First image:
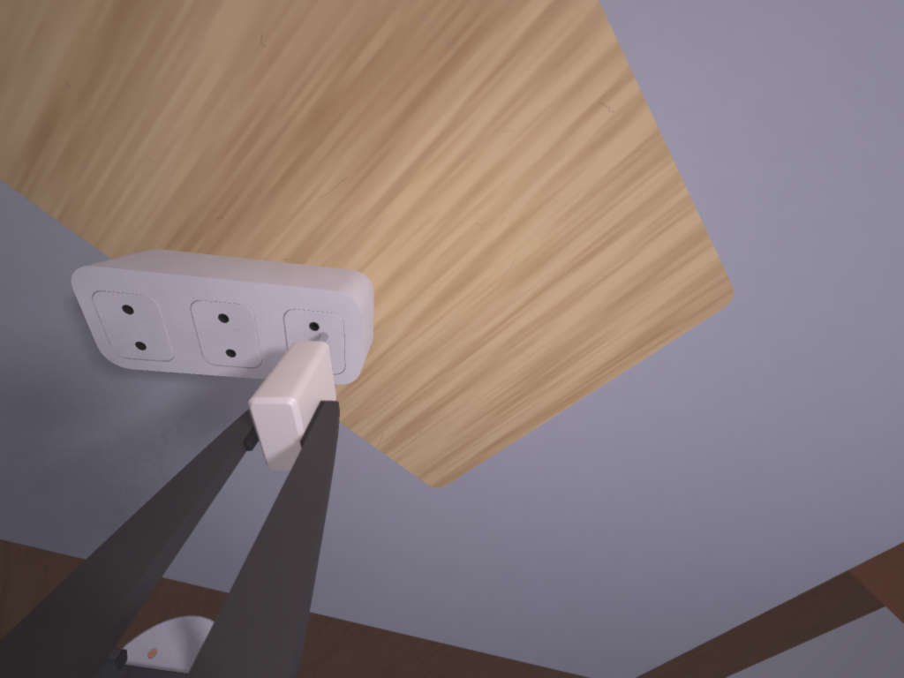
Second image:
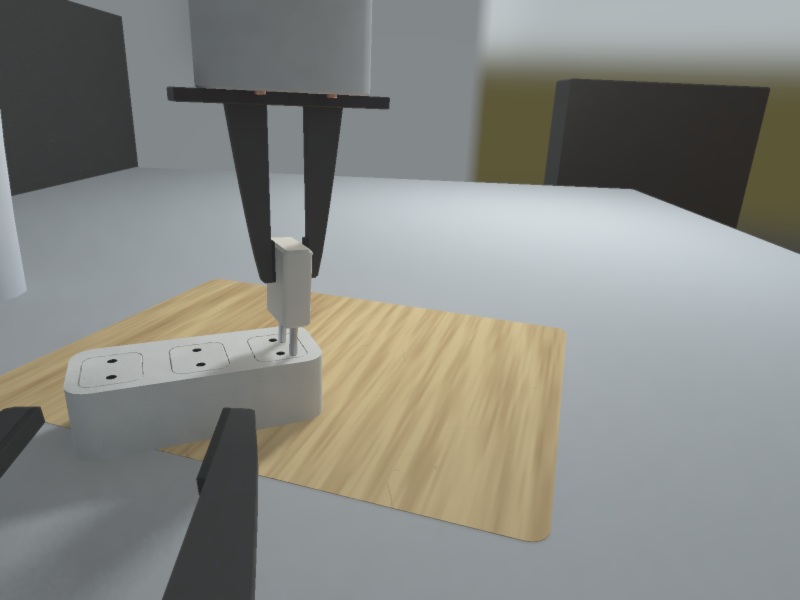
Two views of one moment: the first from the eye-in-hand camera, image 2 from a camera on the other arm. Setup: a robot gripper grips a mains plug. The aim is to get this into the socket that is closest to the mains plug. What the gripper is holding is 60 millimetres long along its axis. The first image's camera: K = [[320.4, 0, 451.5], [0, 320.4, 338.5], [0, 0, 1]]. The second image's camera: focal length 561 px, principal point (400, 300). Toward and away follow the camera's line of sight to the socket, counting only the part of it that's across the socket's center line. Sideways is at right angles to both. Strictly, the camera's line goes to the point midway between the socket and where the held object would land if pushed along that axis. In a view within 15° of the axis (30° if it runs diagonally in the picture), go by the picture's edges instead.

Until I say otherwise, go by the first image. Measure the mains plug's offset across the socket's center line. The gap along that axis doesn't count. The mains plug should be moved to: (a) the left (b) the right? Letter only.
a

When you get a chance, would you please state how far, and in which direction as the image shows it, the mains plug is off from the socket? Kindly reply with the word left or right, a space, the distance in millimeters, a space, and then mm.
right 6.6 mm

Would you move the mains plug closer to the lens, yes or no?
Yes

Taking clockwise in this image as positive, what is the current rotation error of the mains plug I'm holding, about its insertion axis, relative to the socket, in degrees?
-4.6°

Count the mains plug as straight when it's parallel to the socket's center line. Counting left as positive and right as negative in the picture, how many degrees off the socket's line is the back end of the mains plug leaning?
-1.8°
